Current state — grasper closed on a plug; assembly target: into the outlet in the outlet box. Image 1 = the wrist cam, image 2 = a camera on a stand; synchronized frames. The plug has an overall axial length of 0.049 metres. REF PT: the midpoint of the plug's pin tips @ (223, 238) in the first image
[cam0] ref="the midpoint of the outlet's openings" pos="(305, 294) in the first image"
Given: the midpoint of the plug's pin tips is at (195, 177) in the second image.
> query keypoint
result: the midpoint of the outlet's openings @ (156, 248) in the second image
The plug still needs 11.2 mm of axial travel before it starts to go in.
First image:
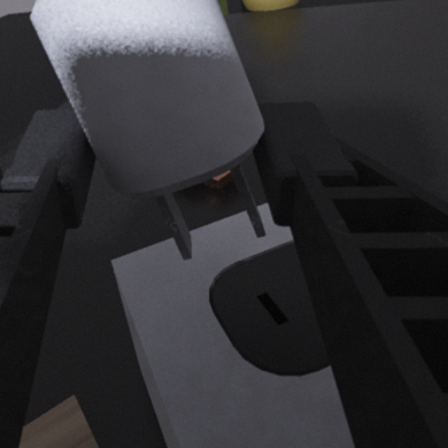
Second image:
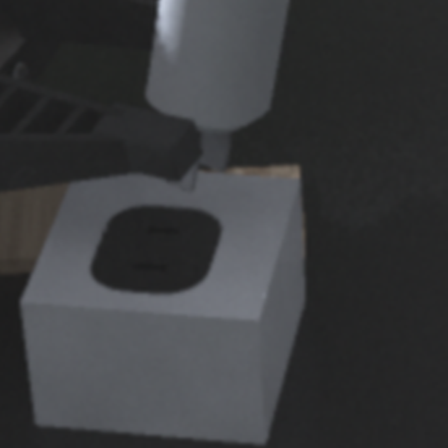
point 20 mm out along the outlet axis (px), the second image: (150, 167)
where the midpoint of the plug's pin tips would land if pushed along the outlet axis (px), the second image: (198, 221)
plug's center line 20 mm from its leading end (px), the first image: (179, 135)
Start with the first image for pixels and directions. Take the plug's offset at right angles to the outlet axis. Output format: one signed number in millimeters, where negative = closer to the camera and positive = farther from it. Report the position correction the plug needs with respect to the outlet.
-1.5
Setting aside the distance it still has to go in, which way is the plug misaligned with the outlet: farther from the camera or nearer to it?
Farther
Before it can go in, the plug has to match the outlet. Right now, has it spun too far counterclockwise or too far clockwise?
clockwise
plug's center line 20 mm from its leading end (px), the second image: (210, 89)
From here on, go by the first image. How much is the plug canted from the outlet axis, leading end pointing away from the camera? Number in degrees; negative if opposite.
-5
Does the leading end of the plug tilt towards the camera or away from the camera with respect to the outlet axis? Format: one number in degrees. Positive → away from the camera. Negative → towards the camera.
-5
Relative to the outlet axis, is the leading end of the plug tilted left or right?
right
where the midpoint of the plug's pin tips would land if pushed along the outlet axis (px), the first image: (231, 289)
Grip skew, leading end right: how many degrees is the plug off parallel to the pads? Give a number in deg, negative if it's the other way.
20
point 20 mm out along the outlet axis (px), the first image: (296, 195)
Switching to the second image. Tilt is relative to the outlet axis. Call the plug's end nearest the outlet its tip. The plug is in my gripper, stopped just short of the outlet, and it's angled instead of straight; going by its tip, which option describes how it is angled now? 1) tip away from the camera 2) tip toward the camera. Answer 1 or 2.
2
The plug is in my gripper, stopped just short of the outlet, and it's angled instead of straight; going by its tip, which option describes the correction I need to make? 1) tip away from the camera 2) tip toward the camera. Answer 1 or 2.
1
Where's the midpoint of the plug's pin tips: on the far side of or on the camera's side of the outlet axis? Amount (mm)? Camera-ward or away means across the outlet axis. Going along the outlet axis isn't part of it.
8.4 mm to the far side
